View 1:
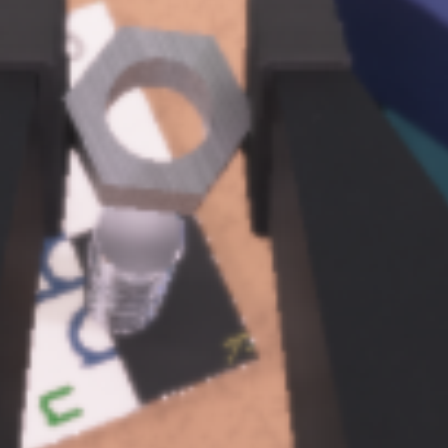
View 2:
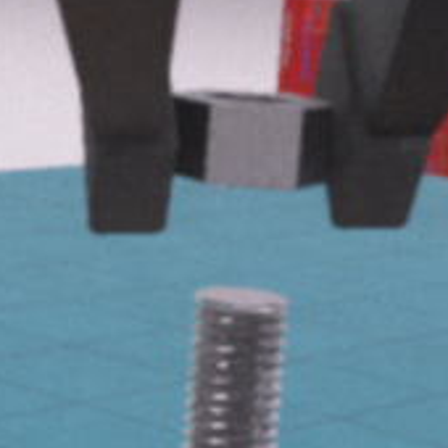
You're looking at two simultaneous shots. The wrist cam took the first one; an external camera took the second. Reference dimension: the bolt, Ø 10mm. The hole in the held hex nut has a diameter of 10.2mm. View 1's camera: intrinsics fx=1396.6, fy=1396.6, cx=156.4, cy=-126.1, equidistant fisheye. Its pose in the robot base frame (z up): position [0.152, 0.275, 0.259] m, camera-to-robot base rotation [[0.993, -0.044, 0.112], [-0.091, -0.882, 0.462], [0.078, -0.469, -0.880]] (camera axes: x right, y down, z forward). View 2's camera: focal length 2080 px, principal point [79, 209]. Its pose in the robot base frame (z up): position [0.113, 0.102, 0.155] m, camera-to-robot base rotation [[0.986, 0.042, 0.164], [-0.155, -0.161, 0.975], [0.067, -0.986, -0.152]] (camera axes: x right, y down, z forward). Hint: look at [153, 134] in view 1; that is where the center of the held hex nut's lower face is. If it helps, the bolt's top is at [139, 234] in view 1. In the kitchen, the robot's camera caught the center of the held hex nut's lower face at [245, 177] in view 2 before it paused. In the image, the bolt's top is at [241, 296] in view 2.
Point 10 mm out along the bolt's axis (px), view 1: [146, 211]
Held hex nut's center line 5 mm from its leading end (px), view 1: [157, 119]
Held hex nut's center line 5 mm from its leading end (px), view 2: [249, 131]
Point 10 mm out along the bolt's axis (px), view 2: [249, 200]
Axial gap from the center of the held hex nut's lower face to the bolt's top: 11 mm
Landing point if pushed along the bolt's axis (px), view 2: [237, 282]
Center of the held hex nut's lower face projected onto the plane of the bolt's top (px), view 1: [145, 165]

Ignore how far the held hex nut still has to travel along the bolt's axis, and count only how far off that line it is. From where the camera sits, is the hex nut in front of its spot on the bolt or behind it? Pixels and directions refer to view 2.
behind

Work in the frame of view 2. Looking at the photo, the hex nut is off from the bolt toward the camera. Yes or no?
No
